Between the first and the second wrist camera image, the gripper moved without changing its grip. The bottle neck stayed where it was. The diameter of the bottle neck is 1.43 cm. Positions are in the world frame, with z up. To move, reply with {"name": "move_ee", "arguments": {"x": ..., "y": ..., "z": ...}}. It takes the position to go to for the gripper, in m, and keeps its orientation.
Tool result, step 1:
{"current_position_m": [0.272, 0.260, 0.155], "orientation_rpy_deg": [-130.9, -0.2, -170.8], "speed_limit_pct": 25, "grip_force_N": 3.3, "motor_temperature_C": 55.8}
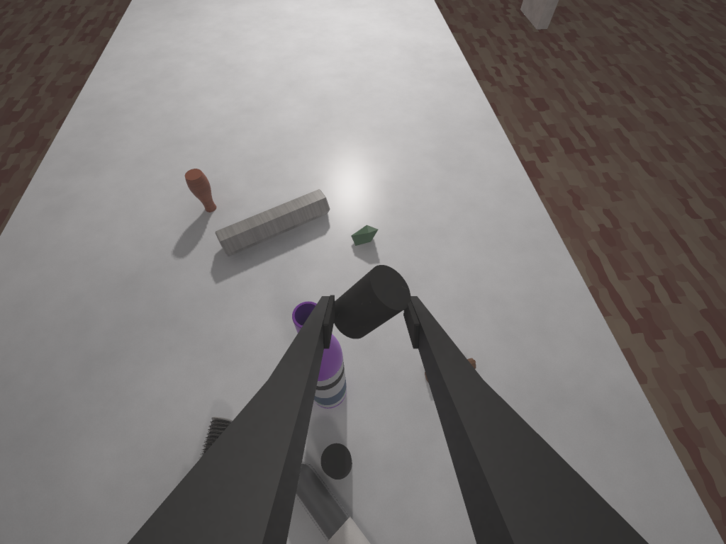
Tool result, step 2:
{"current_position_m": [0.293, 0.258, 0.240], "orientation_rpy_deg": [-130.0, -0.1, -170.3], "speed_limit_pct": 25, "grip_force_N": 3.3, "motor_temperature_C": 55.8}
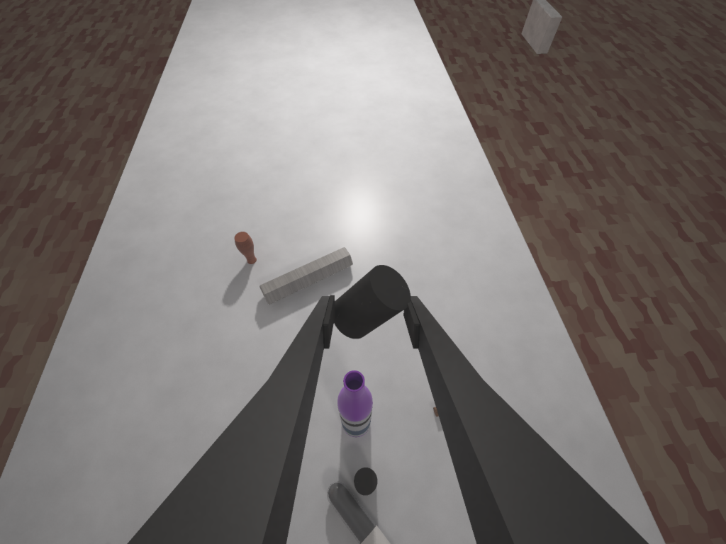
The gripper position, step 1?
[0.272, 0.260, 0.155]
